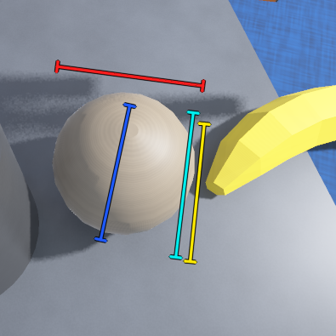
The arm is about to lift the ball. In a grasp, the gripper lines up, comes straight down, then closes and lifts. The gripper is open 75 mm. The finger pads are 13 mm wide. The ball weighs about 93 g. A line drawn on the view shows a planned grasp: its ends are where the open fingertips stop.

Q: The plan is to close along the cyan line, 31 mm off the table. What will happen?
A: It slips out as the fingers close.
